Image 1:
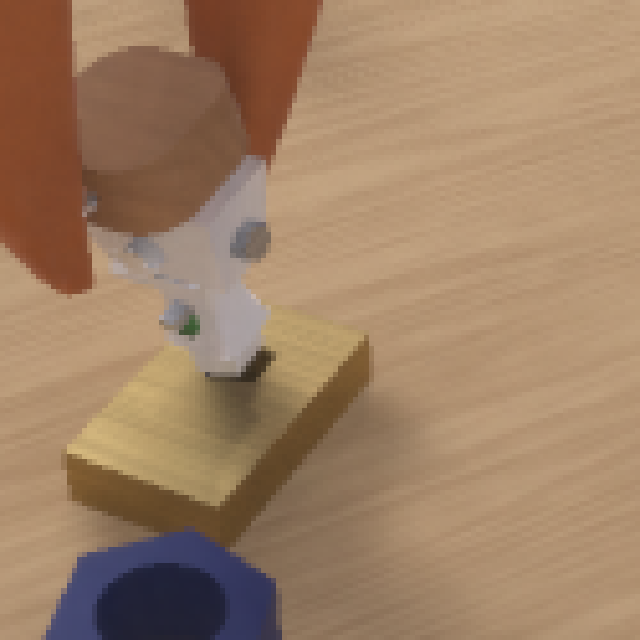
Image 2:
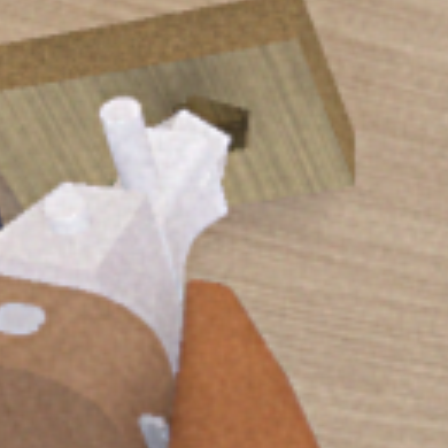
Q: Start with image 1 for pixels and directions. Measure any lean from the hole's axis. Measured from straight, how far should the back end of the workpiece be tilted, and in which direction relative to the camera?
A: 7°, away from the camera

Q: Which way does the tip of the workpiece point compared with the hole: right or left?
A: Right

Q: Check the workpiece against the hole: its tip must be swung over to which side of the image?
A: Left

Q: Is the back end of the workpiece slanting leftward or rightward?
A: It slants leftward.

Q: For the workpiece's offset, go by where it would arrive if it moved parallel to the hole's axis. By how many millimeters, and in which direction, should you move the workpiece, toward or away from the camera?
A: 1.1 mm away from the camera

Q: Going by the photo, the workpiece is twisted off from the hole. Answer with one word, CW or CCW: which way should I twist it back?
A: CCW

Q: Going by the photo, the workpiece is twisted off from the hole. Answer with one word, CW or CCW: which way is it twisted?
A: CW

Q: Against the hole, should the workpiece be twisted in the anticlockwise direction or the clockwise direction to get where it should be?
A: anticlockwise

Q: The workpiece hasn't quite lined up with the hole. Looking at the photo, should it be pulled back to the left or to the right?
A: It should be pulled back to the right.

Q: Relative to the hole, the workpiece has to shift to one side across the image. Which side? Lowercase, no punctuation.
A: right

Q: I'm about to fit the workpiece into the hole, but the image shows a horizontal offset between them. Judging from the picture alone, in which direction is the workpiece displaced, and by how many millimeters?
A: Left, 1.2 mm.
